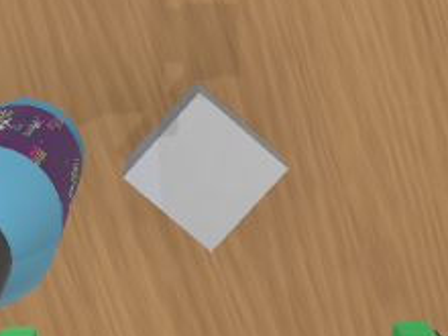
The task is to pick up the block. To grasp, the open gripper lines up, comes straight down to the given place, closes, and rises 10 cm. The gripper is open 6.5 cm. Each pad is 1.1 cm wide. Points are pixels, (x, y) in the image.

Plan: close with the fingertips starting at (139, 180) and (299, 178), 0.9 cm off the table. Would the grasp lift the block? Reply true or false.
false
